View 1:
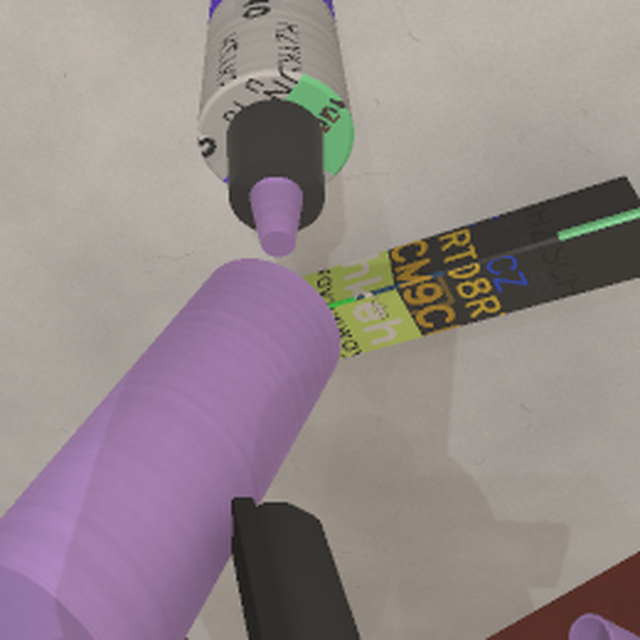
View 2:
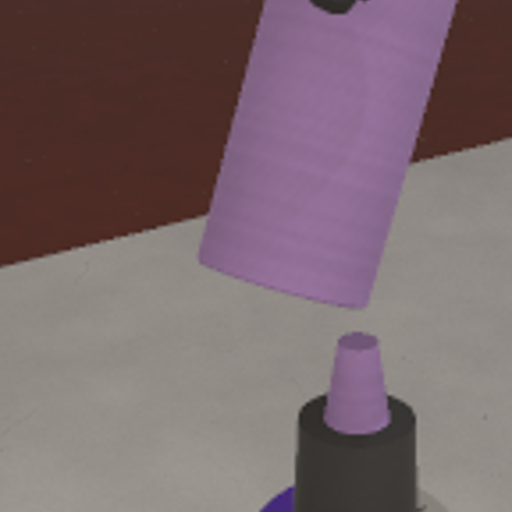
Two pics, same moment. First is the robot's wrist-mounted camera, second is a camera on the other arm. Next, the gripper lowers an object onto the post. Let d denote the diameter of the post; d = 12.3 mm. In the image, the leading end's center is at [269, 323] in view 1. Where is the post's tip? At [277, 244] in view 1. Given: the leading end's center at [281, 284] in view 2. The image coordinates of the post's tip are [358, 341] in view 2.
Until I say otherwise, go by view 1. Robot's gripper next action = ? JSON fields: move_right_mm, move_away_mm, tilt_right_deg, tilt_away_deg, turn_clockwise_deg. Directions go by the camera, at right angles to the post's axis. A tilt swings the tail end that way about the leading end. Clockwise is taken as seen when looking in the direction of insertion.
{"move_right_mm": 1.1, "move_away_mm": -7.7, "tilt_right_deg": 23, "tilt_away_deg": 10, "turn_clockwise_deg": 0}
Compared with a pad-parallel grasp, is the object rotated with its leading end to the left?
No
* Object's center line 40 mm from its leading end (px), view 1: [58, 623]
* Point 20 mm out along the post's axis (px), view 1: [282, 394]
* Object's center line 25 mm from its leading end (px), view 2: [358, 11]
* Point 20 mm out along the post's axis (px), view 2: [361, 127]
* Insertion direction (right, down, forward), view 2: [-0.01, 0.85, 0.53]
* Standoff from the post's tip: 4.1 mm
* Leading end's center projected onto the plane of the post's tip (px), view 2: [282, 324]
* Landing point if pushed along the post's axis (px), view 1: [269, 296]
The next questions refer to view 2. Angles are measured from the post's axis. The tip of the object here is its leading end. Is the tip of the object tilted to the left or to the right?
The tip is tilted to the left.
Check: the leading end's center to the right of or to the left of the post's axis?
Left
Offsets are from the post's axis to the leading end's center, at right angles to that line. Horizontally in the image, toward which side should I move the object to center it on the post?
The right.
